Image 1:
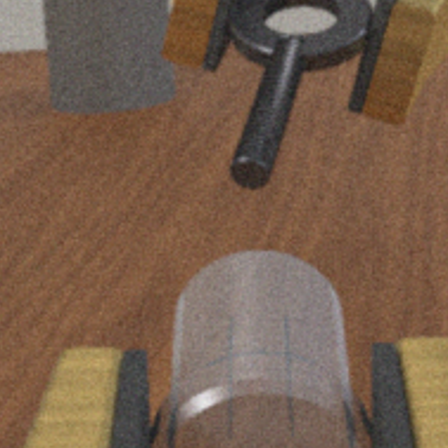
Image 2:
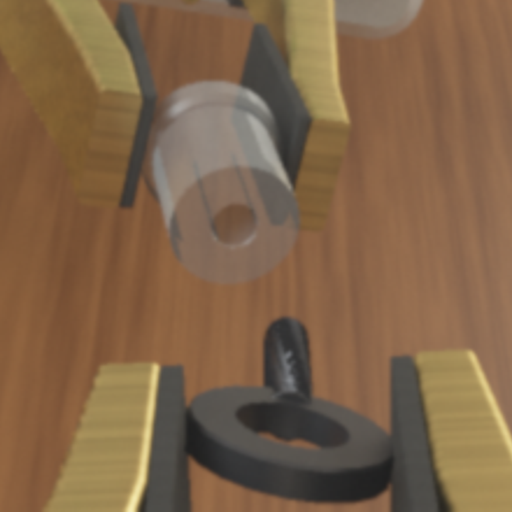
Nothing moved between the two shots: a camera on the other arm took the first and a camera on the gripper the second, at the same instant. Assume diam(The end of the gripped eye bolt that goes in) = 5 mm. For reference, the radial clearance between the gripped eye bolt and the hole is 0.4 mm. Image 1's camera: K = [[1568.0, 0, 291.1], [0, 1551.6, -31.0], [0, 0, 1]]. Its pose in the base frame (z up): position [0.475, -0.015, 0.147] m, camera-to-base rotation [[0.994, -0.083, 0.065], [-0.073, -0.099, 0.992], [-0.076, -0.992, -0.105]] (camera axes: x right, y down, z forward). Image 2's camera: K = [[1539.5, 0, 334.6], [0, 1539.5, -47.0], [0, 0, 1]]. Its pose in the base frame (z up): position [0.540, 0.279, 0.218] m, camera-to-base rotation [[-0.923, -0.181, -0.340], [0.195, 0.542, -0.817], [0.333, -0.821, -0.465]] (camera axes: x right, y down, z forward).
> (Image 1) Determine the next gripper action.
Tilt the gripped eye bolt's tail end 13 degrees to the left and 14 degrees away from the viewer, pivoting on its tip. Shift the gripped eye bolt 0.7 mm to the right and 1.7 mm away from the viewer. Then guide it straight in.
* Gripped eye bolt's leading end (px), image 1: (249, 175)
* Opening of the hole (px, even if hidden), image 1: (258, 323)
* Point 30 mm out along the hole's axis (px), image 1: (255, 182)
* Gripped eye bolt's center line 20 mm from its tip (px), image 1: (283, 72)
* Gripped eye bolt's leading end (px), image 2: (286, 337)
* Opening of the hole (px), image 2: (235, 225)
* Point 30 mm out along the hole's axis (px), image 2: (278, 358)
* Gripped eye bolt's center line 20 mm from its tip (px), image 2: (288, 398)
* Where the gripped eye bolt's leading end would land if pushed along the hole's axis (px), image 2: (243, 214)
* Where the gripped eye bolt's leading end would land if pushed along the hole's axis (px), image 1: (251, 308)
